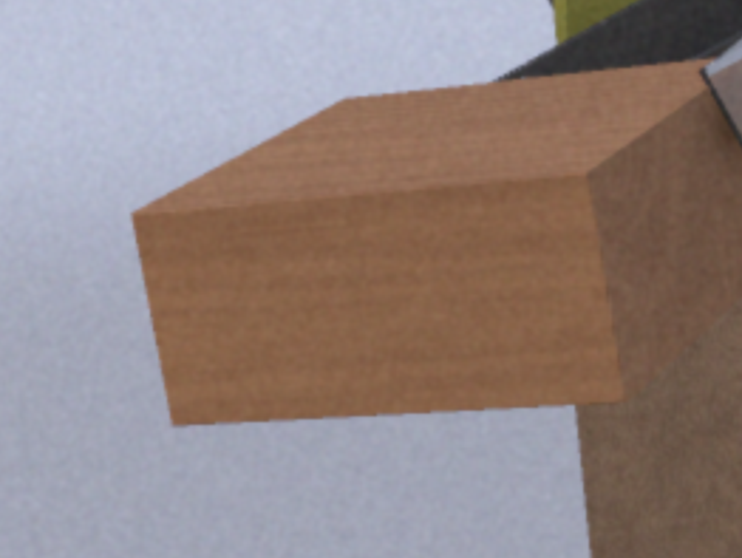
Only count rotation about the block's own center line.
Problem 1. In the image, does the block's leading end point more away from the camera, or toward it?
toward
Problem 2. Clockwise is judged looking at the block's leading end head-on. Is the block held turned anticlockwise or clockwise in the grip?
clockwise
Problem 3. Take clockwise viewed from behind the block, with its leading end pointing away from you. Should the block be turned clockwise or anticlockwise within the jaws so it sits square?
clockwise
